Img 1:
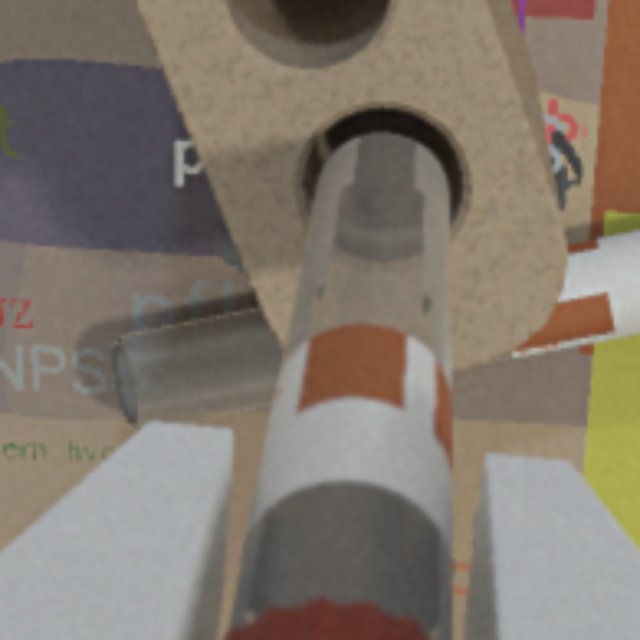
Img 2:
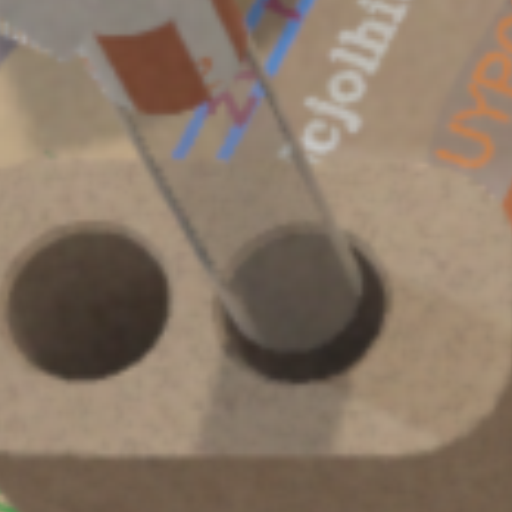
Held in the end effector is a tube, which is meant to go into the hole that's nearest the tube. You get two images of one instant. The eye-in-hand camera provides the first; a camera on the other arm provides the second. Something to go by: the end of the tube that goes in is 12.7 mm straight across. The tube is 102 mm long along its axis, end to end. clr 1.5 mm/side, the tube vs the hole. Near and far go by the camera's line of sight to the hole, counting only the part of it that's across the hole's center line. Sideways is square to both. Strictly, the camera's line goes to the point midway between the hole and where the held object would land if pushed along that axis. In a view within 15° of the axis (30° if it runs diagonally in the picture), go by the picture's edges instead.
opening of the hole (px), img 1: (382, 188)
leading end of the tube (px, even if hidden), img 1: (383, 194)
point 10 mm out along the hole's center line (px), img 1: (379, 221)
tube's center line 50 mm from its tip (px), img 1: (363, 404)
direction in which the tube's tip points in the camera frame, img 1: [0.04, -0.39, 0.92]
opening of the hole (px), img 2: (302, 304)
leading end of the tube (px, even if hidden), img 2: (296, 293)
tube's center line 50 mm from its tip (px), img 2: (167, 45)
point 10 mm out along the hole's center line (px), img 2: (280, 261)
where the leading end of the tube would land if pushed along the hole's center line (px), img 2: (301, 303)
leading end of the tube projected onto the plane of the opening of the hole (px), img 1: (383, 187)

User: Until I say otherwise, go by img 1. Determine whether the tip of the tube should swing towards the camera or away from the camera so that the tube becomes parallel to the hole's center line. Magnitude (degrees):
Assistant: away, 0.1°

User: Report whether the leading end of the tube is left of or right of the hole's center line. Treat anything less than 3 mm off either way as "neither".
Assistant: neither

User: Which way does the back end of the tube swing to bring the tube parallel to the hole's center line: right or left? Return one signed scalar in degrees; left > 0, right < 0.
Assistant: 0.0

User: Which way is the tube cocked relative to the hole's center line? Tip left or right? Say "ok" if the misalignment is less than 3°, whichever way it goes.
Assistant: ok

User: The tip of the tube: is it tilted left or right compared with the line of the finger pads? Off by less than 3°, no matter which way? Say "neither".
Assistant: neither

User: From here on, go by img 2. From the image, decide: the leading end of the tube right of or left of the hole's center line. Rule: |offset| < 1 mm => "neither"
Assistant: neither

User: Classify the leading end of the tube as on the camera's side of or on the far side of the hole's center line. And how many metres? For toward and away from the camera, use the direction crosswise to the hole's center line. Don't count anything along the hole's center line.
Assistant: 0.000 m
